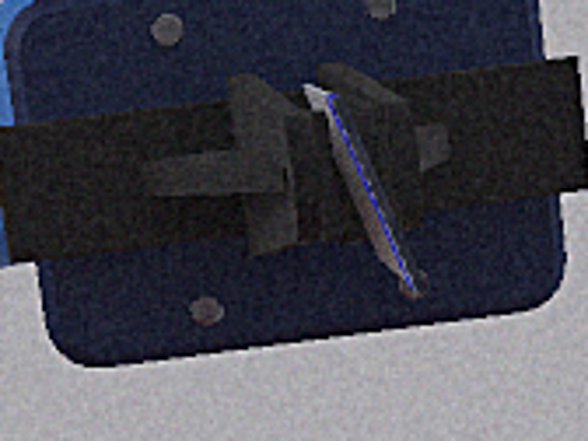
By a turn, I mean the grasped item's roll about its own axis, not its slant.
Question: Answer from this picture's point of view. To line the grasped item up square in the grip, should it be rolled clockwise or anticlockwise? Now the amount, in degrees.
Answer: 18° clockwise
